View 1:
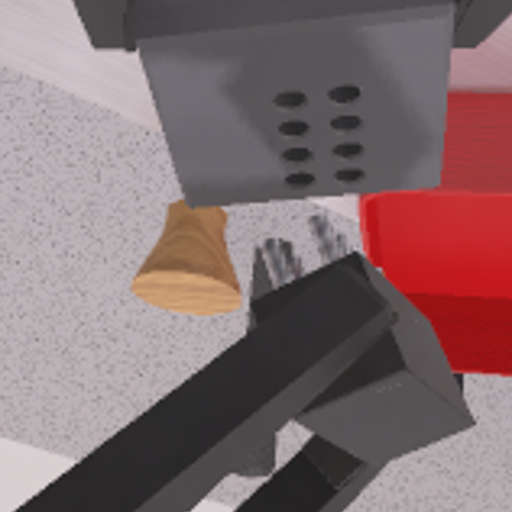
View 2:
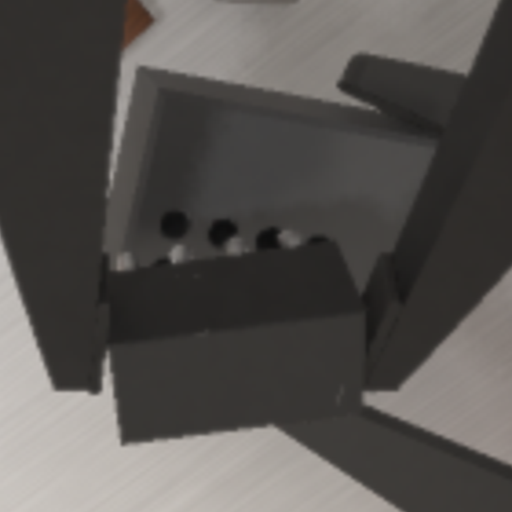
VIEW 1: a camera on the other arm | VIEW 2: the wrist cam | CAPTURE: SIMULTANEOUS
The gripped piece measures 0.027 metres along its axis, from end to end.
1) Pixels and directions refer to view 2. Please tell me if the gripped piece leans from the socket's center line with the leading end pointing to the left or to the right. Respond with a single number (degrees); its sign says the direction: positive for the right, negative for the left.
1
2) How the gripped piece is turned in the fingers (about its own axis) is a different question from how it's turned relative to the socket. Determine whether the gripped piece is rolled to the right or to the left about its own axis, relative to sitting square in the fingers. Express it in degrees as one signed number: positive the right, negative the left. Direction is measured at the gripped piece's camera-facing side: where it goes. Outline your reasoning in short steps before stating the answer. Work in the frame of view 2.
Across its leading end, its midline runs from [121, 285] to [298, 260]
Square in the fingers, that would run from [121, 274] to [297, 272]
So it's rolled about 8° to the left
Final answer: -8
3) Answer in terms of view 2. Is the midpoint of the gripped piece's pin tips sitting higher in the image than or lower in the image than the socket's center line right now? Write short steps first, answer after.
Leading end at [209, 273], socket at [241, 261]
Gap along the axis ≈ 15.9 mm
Pushed straight in, it lands at [190, 243]
Its miss has a component of 19.5 px toward the top of the picture
Scale that way ≈ 6.04 px/mm
Offset = 19.5 / 6.04 = 3.2 mm
Final answer: Higher
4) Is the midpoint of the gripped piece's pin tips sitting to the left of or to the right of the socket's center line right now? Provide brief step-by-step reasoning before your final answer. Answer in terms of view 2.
Leading end at [209, 273], socket at [241, 261]
Gap along the axis ≈ 15.9 mm
Pushed straight in, it lands at [190, 243]
Its miss has a component of 51.8 px to the left
Scale that way ≈ 6.14 px/mm
Offset = 51.8 / 6.14 = 8.4 mm
Final answer: Left
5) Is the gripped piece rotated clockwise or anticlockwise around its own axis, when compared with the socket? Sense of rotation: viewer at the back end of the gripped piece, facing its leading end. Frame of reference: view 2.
Anticlockwise
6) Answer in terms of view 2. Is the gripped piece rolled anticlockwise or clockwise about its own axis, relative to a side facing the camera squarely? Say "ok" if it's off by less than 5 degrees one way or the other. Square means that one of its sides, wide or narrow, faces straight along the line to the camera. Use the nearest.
Clockwise
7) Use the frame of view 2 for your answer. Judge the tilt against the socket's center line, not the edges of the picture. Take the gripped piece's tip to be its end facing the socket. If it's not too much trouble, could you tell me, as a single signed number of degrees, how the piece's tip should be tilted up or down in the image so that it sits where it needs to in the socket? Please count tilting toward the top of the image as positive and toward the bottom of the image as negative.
-14°
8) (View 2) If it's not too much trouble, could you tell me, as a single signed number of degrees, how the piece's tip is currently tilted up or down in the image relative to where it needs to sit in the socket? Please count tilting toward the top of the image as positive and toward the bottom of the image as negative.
+14°
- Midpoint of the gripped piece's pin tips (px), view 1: [323, 258]
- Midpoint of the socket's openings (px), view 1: [320, 141]
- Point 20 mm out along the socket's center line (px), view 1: [334, 256]
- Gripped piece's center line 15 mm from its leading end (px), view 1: [358, 345]
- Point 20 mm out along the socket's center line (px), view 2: [270, 301]
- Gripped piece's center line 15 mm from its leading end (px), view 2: [224, 329]
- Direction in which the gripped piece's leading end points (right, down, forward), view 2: [-0.03, -0.64, 0.77]
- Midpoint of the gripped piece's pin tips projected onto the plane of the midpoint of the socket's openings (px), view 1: [313, 170]
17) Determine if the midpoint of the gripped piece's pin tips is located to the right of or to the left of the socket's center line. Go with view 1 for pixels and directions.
Left
